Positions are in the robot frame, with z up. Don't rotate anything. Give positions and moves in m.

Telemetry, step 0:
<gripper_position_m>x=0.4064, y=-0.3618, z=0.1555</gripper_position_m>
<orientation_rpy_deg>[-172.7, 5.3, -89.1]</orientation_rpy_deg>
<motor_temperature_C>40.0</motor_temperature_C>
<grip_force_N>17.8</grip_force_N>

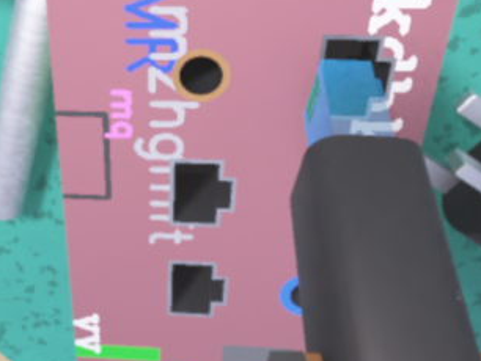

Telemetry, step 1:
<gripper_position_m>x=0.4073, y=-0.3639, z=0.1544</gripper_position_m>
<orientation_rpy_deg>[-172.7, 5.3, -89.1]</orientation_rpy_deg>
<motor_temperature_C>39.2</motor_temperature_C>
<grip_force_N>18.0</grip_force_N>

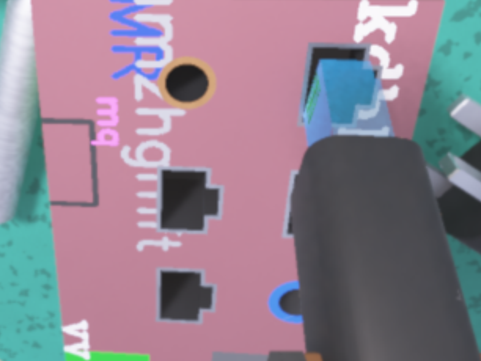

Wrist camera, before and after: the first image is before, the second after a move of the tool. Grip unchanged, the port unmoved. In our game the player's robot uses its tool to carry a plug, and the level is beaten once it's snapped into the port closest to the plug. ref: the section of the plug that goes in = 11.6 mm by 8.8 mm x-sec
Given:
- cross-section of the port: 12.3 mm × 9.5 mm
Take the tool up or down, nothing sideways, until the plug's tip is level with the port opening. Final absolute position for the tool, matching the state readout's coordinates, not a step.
x=0.4073, y=-0.3639, z=0.1523
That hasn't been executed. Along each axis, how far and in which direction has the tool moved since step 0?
x=0.0009, y=-0.0021, z=-0.0011
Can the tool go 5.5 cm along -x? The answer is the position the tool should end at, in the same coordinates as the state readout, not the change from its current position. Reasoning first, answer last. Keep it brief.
Now at x=0.4073, y=-0.3639, z=0.1544
Move by x=-0.0550, y=0.0000, z=0.0000
x: 0.4073 - 0.0550 = 0.3523
y: -0.3639 + 0.0000 = -0.3639
z: 0.1544 + 0.0000 = 0.1544
Final answer: x=0.3523, y=-0.3639, z=0.1544
